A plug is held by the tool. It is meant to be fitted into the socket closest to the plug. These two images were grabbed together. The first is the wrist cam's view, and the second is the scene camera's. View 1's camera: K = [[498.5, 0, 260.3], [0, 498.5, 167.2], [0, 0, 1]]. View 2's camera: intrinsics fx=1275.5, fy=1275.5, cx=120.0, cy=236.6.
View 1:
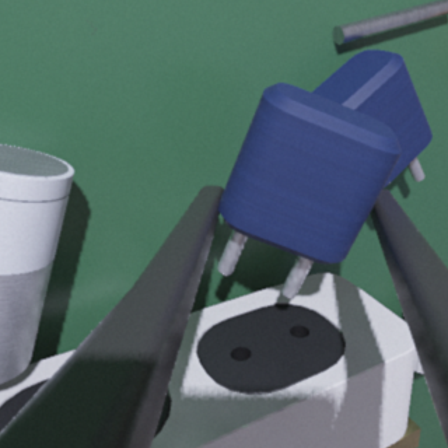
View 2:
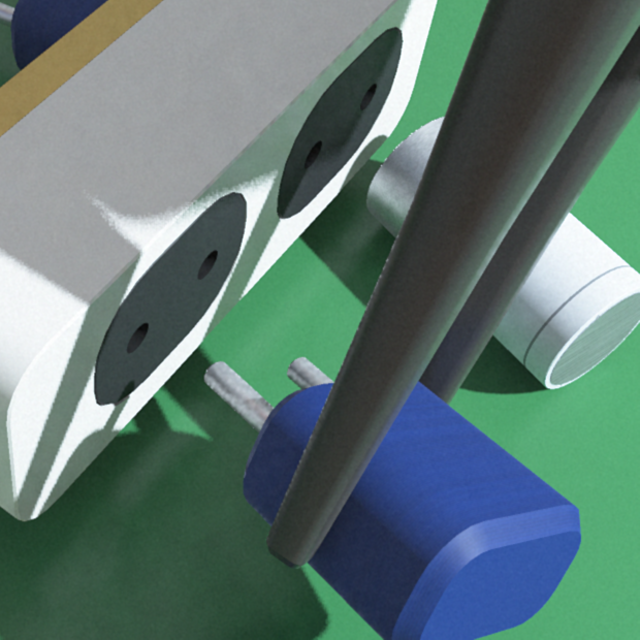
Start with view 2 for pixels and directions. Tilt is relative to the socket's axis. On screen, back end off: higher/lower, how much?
Lower, 8°
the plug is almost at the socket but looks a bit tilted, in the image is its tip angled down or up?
its tip is angled up.
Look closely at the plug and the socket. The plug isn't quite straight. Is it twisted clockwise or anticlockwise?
clockwise
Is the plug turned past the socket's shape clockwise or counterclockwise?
clockwise
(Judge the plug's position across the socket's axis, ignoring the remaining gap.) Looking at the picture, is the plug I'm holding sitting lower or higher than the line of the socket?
lower
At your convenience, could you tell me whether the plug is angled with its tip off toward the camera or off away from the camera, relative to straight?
Away
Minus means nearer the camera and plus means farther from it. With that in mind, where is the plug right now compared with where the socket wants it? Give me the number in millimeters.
+6.0 mm
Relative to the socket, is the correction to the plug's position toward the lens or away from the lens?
Toward the lens
